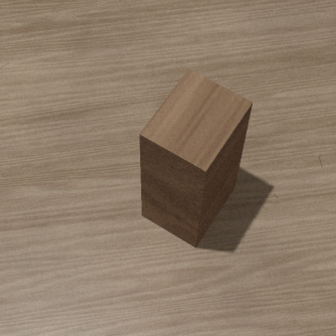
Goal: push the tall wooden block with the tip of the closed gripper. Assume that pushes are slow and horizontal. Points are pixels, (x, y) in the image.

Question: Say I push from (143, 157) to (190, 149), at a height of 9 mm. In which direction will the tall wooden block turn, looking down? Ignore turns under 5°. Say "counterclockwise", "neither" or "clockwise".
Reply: clockwise

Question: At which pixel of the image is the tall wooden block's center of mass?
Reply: (192, 163)
